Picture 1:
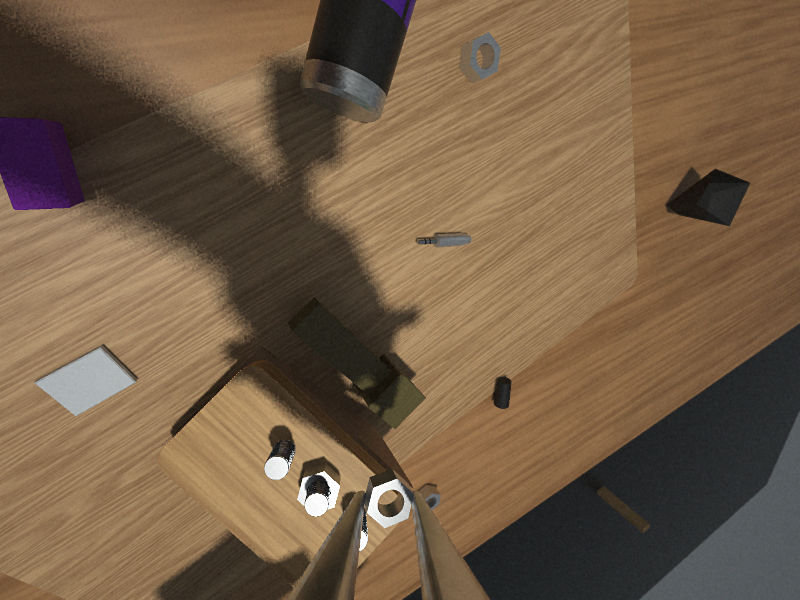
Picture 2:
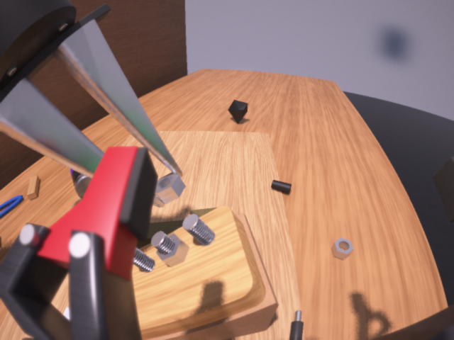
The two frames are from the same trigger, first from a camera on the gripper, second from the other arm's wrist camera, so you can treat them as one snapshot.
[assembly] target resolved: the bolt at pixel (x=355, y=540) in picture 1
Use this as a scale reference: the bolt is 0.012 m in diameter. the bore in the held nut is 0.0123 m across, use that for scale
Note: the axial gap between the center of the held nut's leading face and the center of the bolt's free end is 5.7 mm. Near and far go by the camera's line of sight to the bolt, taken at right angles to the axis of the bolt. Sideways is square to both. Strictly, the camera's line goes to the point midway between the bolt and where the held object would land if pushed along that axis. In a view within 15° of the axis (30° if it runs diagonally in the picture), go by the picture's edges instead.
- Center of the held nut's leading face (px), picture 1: x=386, y=491
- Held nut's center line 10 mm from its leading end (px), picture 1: x=390, y=503
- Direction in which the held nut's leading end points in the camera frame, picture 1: [-0.22, -0.01, 0.98]
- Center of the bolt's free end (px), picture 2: x=189, y=221
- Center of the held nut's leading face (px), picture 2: x=172, y=193
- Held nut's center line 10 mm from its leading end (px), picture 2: x=165, y=182
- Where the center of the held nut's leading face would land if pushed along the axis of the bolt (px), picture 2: x=177, y=197
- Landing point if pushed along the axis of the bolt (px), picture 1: x=385, y=485
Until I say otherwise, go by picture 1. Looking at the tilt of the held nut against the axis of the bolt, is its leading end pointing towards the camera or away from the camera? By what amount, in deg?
Towards, 1°
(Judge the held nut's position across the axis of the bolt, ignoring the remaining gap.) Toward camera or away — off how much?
25 mm toward the camera.
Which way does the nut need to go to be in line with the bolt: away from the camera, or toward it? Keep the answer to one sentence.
It needs to go away from the camera.
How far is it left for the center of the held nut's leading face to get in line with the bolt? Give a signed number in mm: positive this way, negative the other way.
16
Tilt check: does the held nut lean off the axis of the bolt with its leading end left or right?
Left
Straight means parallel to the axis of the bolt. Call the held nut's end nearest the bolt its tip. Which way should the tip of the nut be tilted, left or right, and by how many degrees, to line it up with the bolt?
Right, 7 degrees
